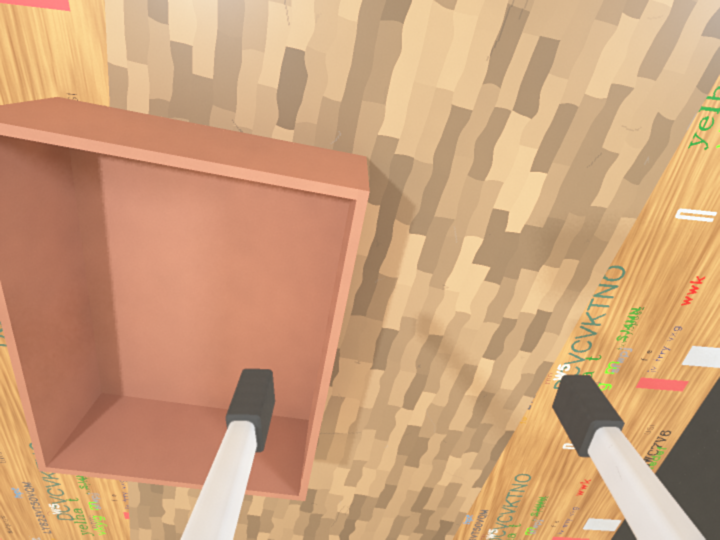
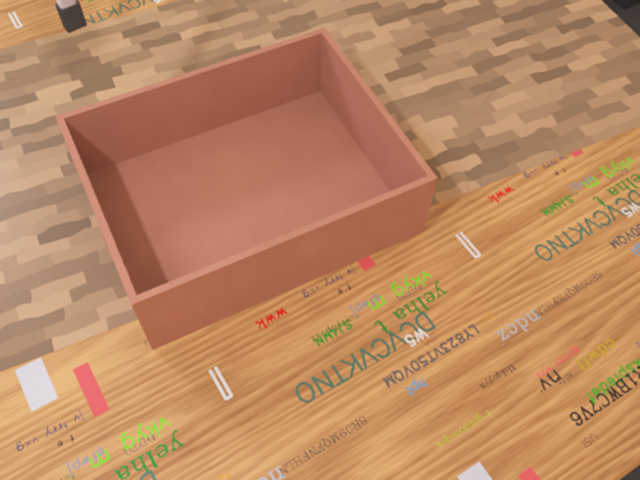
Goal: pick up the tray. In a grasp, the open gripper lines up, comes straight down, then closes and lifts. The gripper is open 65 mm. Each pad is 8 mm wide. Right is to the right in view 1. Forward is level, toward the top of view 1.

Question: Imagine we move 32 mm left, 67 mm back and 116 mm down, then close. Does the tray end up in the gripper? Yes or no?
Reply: Yes

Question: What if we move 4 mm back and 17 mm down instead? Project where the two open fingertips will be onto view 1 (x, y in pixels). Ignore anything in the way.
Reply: (287, 350) and (526, 355)

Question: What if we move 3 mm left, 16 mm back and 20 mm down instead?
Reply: (283, 377) and (505, 381)
